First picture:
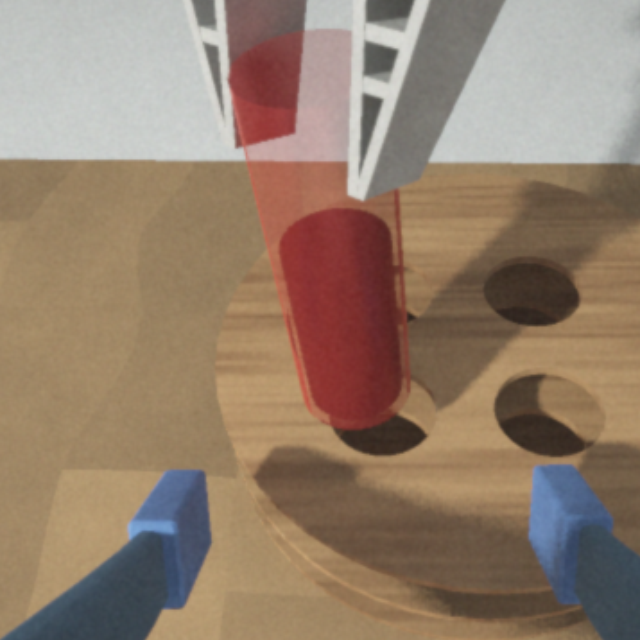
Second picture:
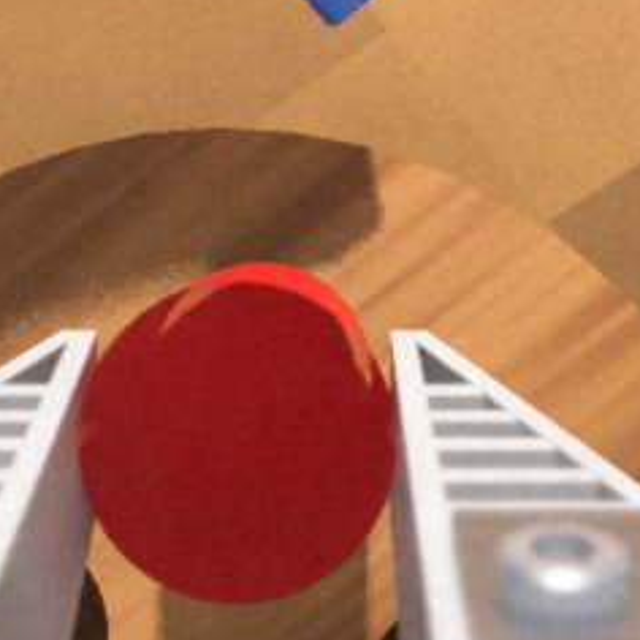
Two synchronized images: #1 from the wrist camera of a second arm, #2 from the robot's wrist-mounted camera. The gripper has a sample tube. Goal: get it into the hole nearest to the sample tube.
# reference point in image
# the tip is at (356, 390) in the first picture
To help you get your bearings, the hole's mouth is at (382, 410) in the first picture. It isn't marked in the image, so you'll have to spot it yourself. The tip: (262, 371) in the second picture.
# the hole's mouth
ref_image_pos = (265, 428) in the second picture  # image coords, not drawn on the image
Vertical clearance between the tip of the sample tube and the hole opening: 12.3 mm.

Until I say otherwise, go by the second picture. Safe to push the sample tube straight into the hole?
No. Tilt the sample tube's tail end 5° left, pivoting on its tip. Shift the sample tube 1.1 mm left and 6.2 mm down in the image. Then push it straight in.
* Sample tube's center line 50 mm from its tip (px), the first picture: (319, 140)
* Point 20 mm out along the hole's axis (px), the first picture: (381, 345)
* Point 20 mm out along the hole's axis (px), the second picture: (239, 445)
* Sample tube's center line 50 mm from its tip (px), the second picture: (242, 426)
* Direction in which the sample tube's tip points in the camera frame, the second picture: [0.00, 0.05, 1.00]
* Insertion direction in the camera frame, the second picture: [0.09, 0.07, 0.99]
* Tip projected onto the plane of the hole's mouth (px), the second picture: (276, 365)
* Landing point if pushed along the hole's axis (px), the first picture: (359, 427)
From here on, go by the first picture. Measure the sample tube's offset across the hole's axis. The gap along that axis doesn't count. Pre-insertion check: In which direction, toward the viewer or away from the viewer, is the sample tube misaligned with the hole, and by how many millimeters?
Toward the viewer, 4.0 mm
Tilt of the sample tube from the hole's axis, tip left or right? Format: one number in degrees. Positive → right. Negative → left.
3
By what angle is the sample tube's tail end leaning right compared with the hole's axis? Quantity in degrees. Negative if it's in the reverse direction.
-3
